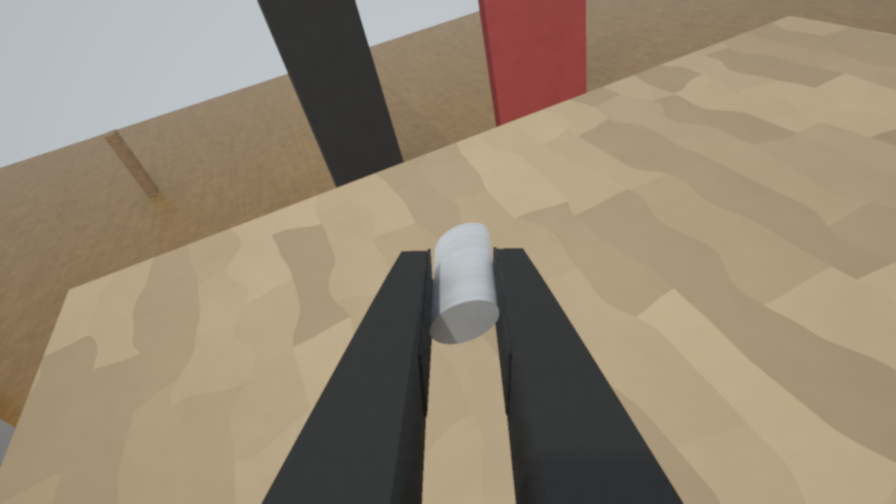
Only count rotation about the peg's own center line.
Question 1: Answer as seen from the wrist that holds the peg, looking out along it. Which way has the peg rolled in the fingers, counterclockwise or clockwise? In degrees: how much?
Counterclockwise, 30°
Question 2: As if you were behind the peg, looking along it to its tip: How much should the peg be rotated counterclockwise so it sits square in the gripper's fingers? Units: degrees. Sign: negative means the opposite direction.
-30
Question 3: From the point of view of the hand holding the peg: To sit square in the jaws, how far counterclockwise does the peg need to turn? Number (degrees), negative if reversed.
-30
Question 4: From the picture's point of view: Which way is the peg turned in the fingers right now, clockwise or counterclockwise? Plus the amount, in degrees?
Counterclockwise, 30°
